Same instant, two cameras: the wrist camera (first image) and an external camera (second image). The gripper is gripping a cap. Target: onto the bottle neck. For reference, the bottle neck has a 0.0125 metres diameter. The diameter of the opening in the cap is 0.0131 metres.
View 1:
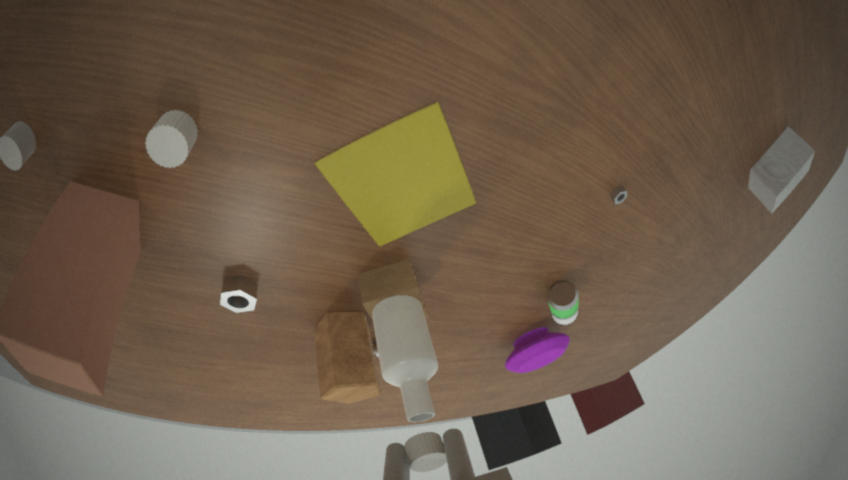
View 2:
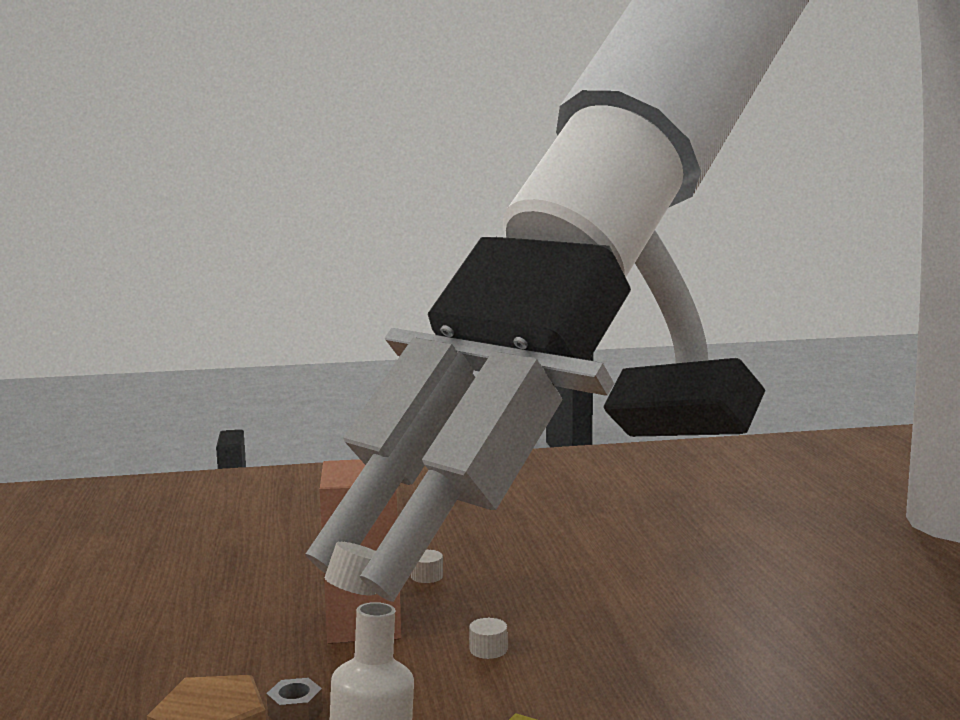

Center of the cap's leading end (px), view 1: (422, 442)
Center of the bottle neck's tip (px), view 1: (421, 417)
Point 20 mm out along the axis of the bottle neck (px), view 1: (431, 459)
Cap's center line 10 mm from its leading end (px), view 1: (428, 460)
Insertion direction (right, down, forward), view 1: [-0.22, -0.65, 0.73]
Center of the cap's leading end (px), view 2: (350, 585)
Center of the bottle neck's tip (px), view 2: (376, 609)
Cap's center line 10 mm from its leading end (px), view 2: (360, 555)
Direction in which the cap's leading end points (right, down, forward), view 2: [-0.32, 0.95, -0.01]
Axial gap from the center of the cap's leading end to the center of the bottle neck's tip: 0.009 m
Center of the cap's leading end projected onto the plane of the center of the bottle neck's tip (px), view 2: (349, 613)
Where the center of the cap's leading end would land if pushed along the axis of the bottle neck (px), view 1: (418, 424)
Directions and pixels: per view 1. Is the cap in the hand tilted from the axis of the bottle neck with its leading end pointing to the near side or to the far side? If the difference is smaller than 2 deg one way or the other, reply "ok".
Far side
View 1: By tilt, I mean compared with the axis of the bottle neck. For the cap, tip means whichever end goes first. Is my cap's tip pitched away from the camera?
Yes.
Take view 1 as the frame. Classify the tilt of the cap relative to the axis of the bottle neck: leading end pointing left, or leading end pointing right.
Left
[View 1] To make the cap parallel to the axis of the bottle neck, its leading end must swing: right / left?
Right
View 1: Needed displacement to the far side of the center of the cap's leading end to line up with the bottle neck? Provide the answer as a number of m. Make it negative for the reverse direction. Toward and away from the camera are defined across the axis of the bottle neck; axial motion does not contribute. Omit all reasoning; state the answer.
-0.009
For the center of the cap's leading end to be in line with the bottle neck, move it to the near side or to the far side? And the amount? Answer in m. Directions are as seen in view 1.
0.009 m to the near side
